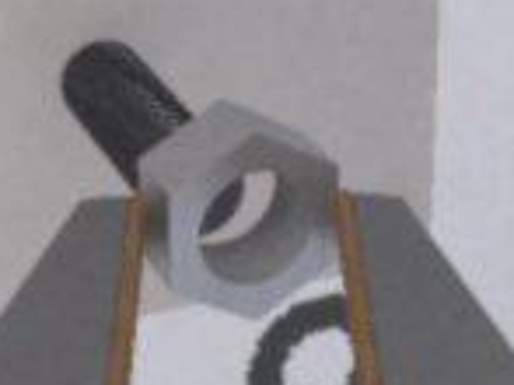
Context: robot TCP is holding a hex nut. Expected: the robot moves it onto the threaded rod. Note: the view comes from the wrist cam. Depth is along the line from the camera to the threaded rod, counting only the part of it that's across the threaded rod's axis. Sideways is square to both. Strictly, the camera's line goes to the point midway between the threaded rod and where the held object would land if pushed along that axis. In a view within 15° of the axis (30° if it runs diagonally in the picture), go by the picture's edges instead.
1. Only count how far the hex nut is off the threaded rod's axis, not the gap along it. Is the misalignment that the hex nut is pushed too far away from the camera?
No
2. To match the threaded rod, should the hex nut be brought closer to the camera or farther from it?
Farther
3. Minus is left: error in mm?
1 mm
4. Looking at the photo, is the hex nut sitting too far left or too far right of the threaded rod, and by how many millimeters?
Too far right, 1 mm
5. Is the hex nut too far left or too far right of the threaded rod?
right
